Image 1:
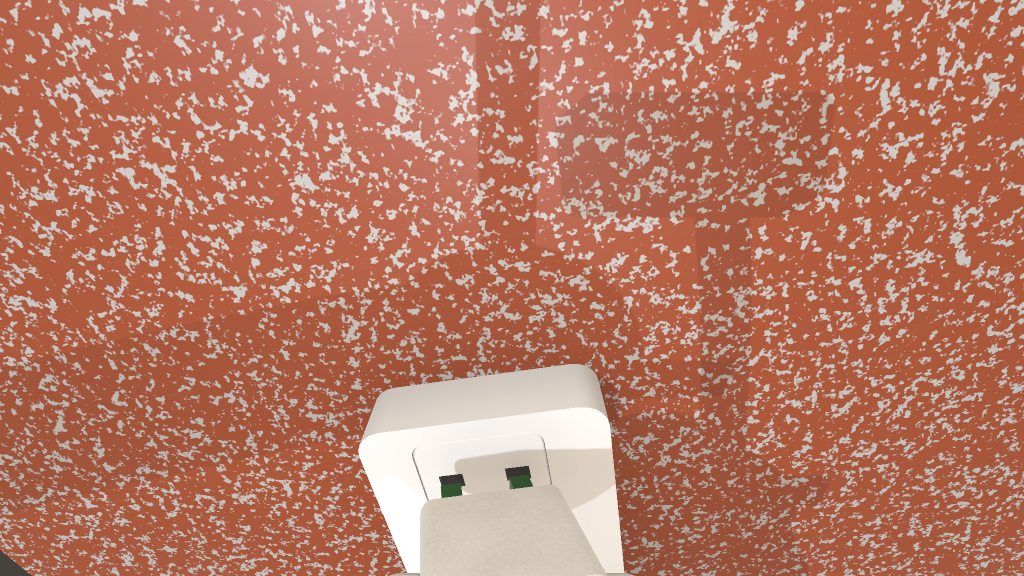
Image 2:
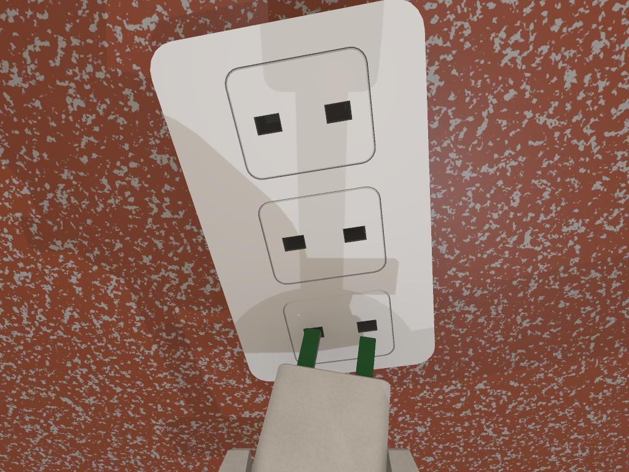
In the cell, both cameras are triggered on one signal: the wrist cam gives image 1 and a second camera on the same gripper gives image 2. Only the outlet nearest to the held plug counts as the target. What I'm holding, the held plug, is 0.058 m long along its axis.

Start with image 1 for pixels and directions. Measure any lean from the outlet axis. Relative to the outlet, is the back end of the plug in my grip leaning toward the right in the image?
Yes
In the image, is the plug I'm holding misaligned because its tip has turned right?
No
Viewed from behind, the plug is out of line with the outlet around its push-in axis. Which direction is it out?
Clockwise
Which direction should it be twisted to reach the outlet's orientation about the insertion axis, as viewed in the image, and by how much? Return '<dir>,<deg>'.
counterclockwise,9
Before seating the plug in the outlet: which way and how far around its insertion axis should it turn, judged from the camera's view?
counterclockwise 9°
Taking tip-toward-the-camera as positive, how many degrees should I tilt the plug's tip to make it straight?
22 degrees
